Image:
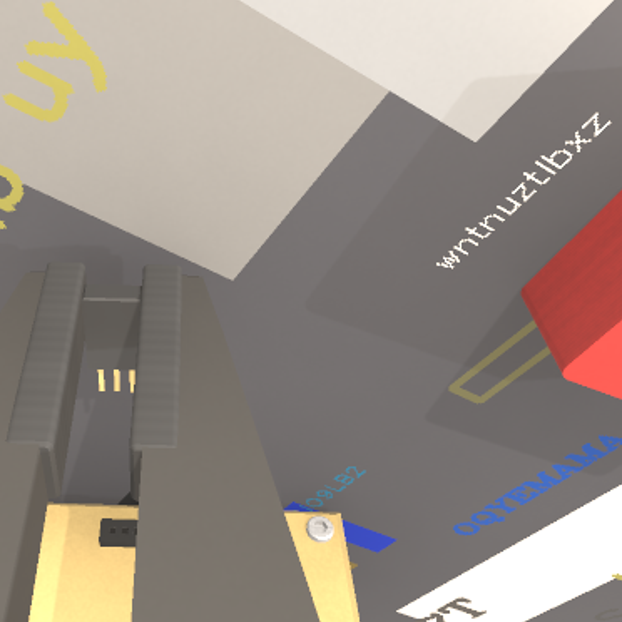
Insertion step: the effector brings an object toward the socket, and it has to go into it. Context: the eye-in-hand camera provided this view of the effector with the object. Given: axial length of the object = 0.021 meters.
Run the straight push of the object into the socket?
Yes. It's lined up and straight, so push it straight in.
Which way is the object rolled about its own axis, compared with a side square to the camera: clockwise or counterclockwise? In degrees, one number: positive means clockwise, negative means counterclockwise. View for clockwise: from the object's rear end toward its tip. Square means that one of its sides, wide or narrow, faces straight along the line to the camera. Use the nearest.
7
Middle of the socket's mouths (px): (124, 530)
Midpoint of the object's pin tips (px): (117, 389)
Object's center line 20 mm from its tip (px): (113, 299)
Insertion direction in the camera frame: [0.00, 0.75, 0.66]
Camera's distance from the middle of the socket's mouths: 15.5 cm
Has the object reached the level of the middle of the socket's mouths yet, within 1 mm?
No
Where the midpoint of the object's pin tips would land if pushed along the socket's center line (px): (124, 531)
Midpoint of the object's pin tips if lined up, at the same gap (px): (117, 388)
